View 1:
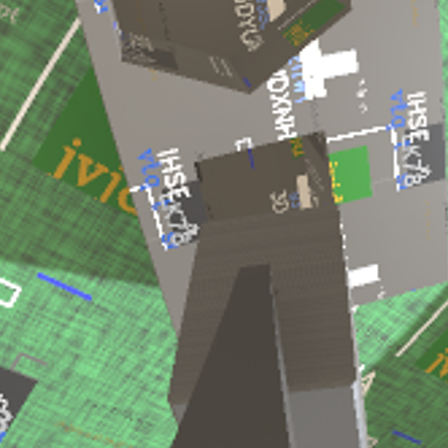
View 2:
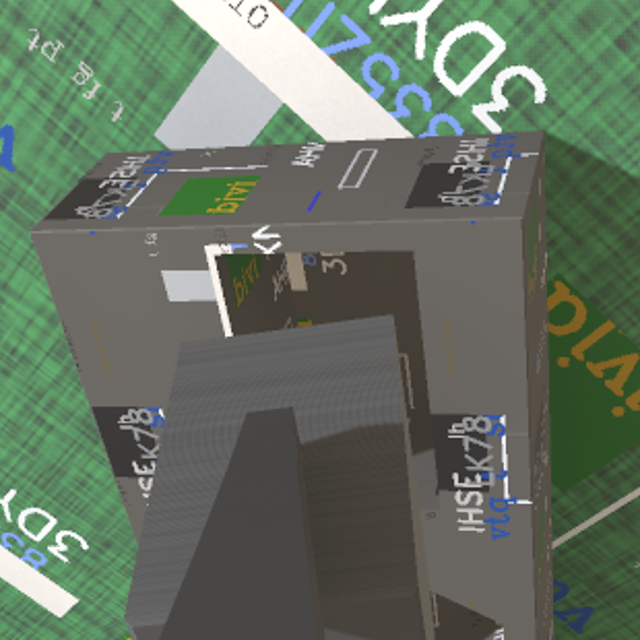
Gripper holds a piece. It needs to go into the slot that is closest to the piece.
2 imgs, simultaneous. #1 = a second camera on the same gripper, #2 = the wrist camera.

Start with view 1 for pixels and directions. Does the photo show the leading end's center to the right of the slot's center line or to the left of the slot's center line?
left
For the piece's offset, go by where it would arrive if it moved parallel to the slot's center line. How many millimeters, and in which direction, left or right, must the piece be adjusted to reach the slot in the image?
4.5 mm, right
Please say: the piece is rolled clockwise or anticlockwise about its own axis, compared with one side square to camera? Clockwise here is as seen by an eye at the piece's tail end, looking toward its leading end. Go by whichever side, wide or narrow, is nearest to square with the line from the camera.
anticlockwise
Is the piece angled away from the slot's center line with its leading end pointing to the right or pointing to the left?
right
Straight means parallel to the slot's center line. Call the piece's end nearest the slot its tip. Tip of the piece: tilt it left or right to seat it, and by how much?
Left by 13.6°
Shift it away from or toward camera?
Toward
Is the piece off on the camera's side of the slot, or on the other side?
the other side
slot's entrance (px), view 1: (276, 234)
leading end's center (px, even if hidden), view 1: (287, 300)
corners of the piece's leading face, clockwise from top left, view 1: (206, 223), (335, 205), (357, 366), (248, 379)
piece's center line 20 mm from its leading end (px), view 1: (287, 349)
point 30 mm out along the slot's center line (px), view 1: (301, 290)
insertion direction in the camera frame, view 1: [-0.24, -0.59, 0.77]
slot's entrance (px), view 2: (334, 390)
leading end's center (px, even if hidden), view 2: (315, 464)
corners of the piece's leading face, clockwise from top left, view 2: (188, 344), (388, 317), (422, 566), (255, 585)
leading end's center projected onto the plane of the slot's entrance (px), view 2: (351, 376)
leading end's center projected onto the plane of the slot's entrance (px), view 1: (266, 247)
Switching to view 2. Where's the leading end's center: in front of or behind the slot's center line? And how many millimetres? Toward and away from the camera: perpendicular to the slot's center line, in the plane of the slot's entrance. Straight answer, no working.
4.9 mm in front
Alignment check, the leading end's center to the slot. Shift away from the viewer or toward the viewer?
away
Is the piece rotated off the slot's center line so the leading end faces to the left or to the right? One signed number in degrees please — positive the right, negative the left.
-12.7
